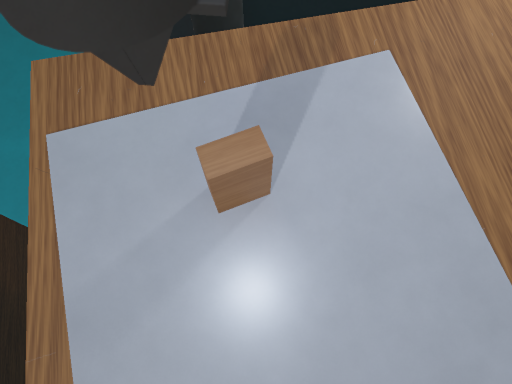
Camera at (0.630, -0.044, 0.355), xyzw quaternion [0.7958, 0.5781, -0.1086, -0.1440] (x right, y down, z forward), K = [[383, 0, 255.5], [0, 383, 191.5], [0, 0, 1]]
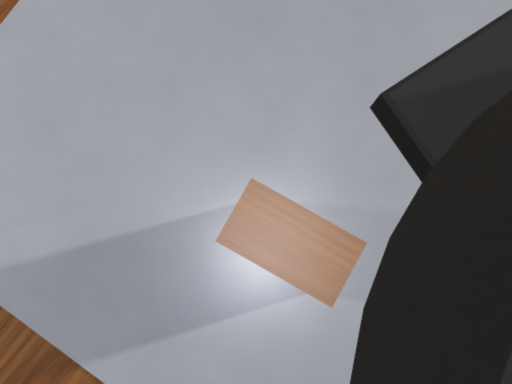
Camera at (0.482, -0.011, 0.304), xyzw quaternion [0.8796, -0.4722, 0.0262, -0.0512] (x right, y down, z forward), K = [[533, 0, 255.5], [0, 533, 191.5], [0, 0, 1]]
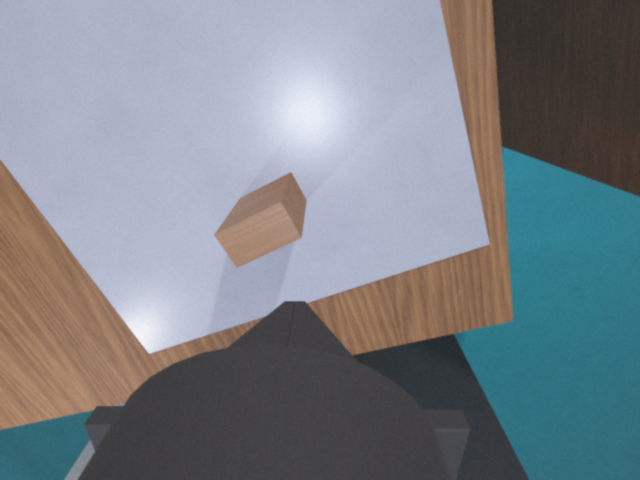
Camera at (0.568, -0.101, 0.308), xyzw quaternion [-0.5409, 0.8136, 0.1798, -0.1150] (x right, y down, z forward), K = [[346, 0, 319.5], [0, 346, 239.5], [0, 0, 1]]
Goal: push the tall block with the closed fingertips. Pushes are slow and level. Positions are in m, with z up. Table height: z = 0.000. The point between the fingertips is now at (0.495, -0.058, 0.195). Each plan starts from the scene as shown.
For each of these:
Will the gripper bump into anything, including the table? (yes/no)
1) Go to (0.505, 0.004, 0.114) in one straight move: no
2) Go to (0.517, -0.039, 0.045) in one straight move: yes
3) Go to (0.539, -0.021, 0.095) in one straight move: no
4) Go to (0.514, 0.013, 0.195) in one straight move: no
